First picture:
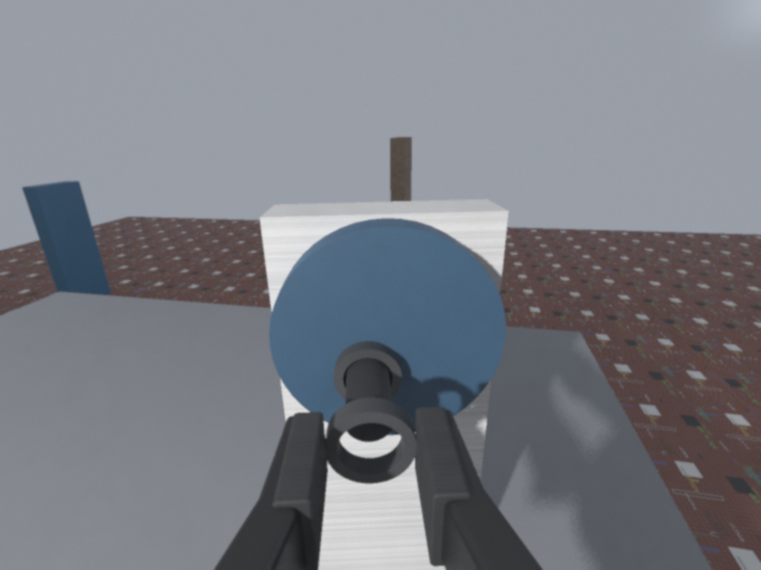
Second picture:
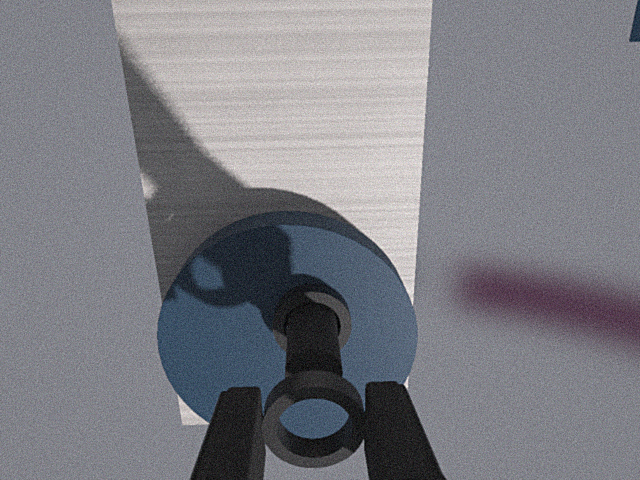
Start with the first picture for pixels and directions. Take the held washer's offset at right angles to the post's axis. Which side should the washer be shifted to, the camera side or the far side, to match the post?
The far side, 4.6 mm.
